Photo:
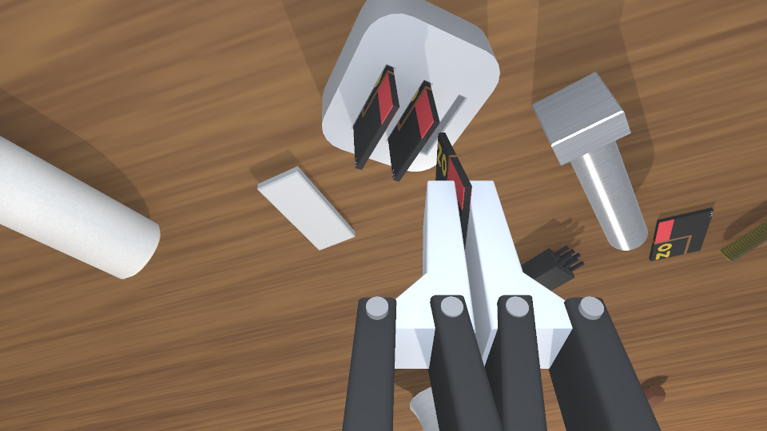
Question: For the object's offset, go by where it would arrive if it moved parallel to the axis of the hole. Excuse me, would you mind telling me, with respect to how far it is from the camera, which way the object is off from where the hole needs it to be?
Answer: Too far from the camera

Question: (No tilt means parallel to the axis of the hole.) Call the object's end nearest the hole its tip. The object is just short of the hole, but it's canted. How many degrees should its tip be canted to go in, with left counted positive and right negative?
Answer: -5°

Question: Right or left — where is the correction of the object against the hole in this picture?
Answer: Right

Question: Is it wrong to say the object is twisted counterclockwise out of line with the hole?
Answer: No

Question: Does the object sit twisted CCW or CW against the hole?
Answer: It sits twisted 26° CCW.

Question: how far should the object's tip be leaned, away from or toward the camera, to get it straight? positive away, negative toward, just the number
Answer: -12°

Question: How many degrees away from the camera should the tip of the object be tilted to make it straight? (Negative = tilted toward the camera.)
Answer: -12°
